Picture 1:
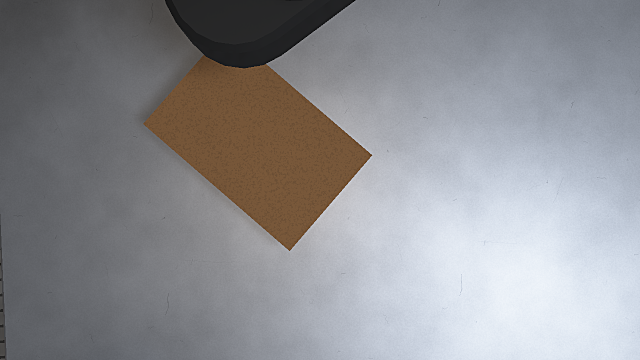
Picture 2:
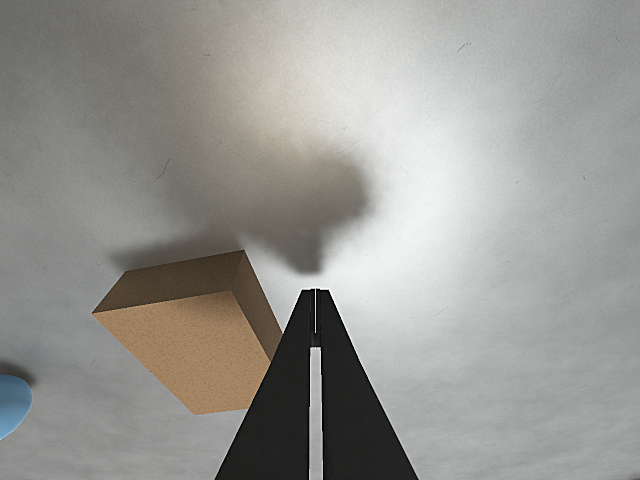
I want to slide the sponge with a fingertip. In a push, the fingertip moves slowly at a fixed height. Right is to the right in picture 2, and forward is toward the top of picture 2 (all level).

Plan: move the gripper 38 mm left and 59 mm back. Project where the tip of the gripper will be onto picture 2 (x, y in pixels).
(258, 358)

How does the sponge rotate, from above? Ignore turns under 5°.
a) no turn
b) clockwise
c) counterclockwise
b

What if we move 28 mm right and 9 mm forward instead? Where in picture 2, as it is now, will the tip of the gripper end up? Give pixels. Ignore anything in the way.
(368, 283)
